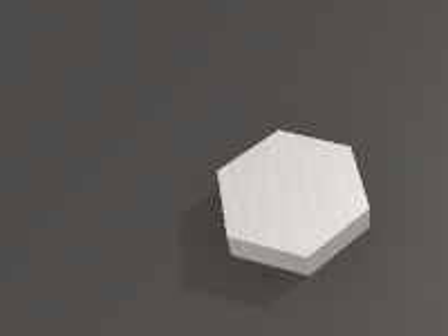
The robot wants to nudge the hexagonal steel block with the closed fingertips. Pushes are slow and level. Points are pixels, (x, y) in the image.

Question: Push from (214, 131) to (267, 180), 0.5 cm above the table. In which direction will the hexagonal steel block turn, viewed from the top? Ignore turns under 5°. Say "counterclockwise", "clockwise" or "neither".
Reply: neither
